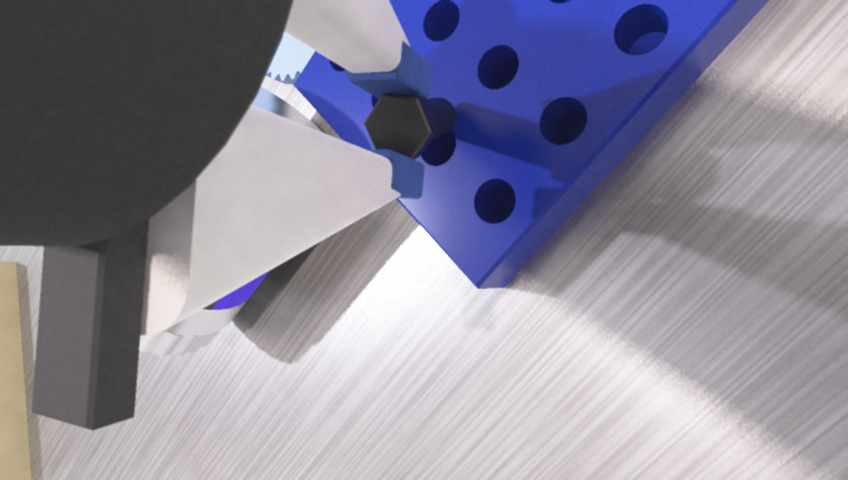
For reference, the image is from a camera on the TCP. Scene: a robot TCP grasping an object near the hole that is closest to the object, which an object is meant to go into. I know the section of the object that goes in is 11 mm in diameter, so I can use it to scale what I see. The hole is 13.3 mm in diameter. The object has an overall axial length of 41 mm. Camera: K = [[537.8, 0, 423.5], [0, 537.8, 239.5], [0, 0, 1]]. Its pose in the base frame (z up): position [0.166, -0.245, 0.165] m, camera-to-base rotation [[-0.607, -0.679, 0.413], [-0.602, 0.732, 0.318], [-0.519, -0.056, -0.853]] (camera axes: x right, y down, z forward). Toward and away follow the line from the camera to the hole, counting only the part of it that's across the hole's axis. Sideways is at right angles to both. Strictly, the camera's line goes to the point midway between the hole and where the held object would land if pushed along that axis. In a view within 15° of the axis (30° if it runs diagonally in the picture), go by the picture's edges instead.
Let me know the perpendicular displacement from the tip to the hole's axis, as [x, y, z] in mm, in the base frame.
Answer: [-3.3, 7.4, 0.0]

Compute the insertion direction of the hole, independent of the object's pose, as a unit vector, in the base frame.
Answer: [0.00, 0.00, -1.00]

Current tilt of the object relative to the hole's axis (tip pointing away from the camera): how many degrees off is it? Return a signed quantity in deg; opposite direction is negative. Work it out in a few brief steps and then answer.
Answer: Tip at x=438, y=116
30 mm back along its center line: x=410, y=123
If it were straight, that would be at x=379, y=86
The difference has a component of 36.0 px closer to the camera
At about 3.14 px/mm, that's 36.0 / 3.14 = 11.5 mm
Its back end leans asin(11.5 / 30) = 23° that way, so its tip points farther from the camera
Answer: 23

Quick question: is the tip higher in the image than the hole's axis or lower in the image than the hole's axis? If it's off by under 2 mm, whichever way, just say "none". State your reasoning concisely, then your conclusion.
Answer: Tip at x=438, y=116, hole at x=437, y=145
Gap along the axis ≈ 4.4 mm
Pushed straight in, it lands at x=445, y=119
Its miss has a component of 26.4 px up in the image
Scale that way ≈ 3.28 px/mm
Offset = 26.4 / 3.28 = 8.0 mm
Answer: higher

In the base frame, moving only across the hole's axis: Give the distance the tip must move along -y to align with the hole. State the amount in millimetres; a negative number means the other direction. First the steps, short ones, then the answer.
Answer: Move down in the image ≈ 8.0 mm, along [-0.28, 0.96, 0.00]
Move farther from the camera ≈ -1.1 mm, along [0.96, 0.28, 0.00]
y: 8.0 × 0.96 + -1.1 × 0.28 = 7.4 mm
Answer: -7.4

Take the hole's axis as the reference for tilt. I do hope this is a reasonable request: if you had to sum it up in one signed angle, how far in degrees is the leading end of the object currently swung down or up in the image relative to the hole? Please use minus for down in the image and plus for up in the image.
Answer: +10°

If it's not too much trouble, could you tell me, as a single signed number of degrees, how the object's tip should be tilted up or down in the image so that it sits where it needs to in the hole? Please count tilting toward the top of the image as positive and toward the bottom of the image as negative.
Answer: -10°

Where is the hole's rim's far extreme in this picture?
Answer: x=421, y=137

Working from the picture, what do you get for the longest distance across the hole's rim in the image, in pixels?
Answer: 43 px

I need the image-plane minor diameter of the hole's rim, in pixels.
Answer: 36 px

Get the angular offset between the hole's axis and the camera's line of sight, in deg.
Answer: 33°

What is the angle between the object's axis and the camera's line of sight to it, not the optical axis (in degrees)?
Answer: 14°

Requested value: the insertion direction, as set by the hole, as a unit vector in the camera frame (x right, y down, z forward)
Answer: [0.52, 0.06, 0.85]
